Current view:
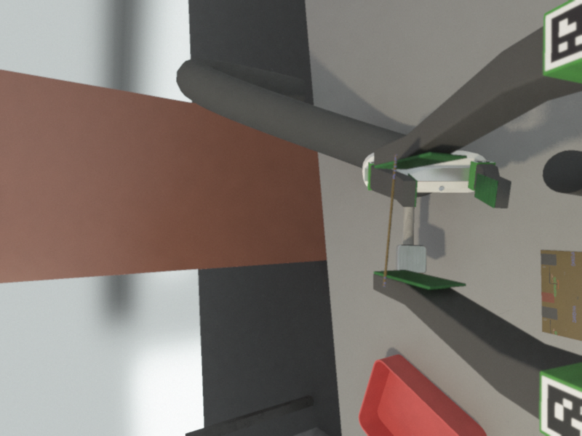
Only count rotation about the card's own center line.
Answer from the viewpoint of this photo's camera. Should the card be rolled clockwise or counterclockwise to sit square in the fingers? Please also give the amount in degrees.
counterclockwise, 5 deg
